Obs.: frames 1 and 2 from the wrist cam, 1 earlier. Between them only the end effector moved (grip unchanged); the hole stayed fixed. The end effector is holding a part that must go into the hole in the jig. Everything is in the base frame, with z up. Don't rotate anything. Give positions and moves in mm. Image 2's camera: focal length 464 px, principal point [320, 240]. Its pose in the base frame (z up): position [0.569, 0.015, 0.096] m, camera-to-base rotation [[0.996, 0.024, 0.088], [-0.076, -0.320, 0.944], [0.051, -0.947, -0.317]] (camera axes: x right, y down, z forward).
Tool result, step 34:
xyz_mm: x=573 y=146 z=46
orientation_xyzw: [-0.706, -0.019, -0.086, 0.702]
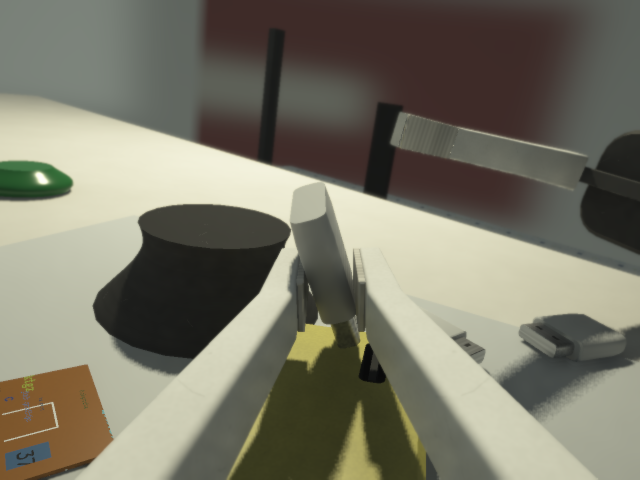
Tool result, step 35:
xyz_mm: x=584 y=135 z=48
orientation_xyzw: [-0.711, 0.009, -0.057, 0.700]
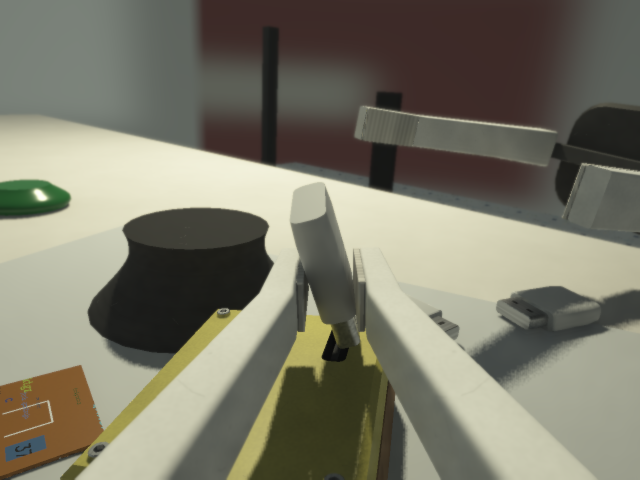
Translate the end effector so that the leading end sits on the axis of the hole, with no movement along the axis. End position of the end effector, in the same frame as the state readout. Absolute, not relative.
x=581 y=136 z=48
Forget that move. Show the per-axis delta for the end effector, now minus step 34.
x=11 y=-11 z=2
